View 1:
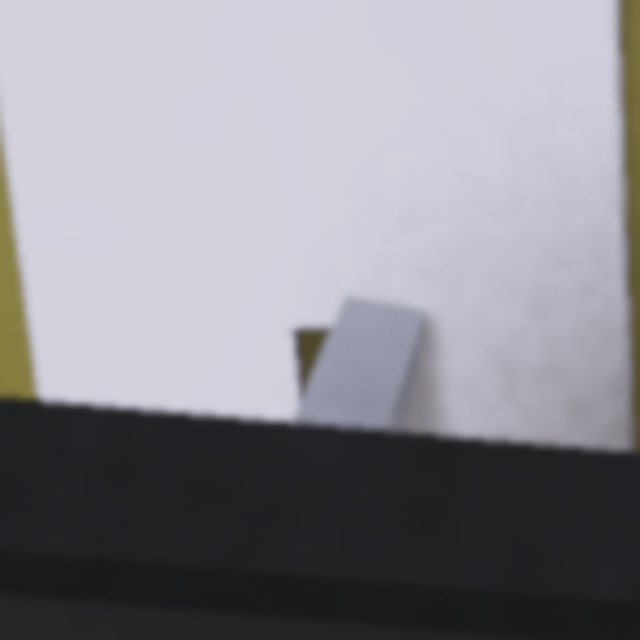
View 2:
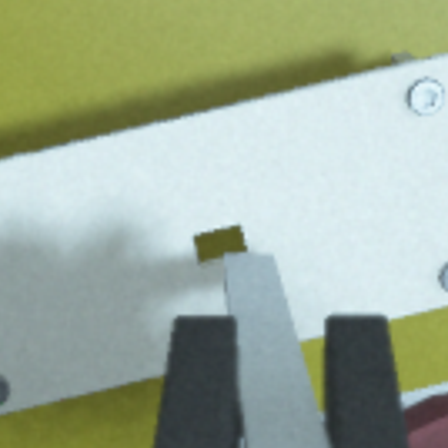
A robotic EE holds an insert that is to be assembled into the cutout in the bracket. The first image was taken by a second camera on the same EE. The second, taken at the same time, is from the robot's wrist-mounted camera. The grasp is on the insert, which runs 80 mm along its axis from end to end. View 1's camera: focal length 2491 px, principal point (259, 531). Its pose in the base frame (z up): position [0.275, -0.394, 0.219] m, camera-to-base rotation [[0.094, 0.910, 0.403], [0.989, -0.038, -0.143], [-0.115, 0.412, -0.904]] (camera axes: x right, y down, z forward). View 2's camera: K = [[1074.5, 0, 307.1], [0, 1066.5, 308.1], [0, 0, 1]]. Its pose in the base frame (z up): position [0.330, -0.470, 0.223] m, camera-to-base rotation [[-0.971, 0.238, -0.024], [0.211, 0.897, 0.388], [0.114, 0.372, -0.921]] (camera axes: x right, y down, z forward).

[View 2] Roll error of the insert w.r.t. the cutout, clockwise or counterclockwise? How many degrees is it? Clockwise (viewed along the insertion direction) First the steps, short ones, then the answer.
Across its tip, its midline runs from (223, 271) to (273, 269)
Matched to the cutout, that would run from (224, 276) to (272, 264)
So it's rolled about 13° clockwise
Answer: 13° clockwise

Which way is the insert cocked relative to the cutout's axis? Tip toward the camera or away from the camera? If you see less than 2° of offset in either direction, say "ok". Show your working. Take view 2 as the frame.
Tip at (248, 270)
50 mm back along its center line: (272, 390)
If it were straight, that would be at (275, 410)
The difference has a component of 20.6 px toward the camera
At about 7.43 px/mm, that's 20.6 / 7.43 = 2.8 mm
Its tail end leans asin(2.8 / 50) = 3° that way, so its tip points away from the camera
Answer: Away

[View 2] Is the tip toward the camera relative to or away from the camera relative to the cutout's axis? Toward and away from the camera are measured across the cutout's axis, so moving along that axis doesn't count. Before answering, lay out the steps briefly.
View 2: tip at (248, 270), cutout at (220, 245)
View 1: tip at (377, 357), cutout at (338, 381)
Let g be the gap along the axis, d the offset away from view 2's camera, and s the offset to the right in view 2
s ≈ 3.9 mm
In view 2 it looks 4.5 mm out along the axis: 0.32 g + 0.95 d - 0.03 s = 4.5
In view 1 it looks -2.2 mm out along the axis: 0.37 g - 0.19 d - 0.91 s = -2.2
Solving: g = 5.2 mm, d = 3.1 mm
Answer: Away

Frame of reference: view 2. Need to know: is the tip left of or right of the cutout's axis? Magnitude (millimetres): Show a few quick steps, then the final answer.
Tip at (248, 270), cutout at (220, 245)
Gap along the axis ≈ 5.3 mm
Pushed straight in, it lands at (246, 259)
Its miss has a component of 23.6 px right
Scale that way ≈ 6.02 px/mm
Offset = 23.6 / 6.02 = 3.9 mm
Answer: 3.9 mm right

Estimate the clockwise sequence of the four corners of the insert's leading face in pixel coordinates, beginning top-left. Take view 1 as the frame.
(345, 295), (426, 309), (408, 418), (329, 403)

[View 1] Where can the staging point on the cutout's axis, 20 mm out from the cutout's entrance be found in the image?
(311, 492)

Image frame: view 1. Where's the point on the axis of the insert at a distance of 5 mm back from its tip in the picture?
(367, 383)

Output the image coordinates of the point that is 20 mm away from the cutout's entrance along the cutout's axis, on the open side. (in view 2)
(225, 288)

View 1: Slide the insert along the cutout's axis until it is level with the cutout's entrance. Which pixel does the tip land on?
(382, 331)

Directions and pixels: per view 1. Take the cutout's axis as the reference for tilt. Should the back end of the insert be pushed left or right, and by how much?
Right, 3°

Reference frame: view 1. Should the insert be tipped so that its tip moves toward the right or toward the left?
Its tip should move toward the left.
